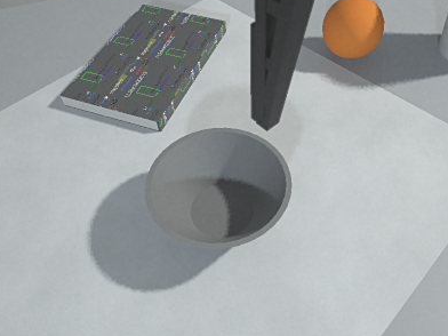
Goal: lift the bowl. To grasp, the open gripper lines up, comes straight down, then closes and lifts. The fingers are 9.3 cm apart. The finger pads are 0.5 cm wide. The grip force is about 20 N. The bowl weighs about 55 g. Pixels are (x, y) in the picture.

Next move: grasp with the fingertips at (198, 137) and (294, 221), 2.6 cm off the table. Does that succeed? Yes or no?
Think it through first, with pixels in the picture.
Way in: clear.
The fingers overlap it by 1.1 cm from their tips.
Width at the pads: 8.2 cm
Once gripped, the pads press on it about 15° from head-on.
Weight: about 55 g
Center of mass: (220, 199), 2.0 cm horizontally from the middle of where it's gripped
The pads can hold that.
Answer: Yes
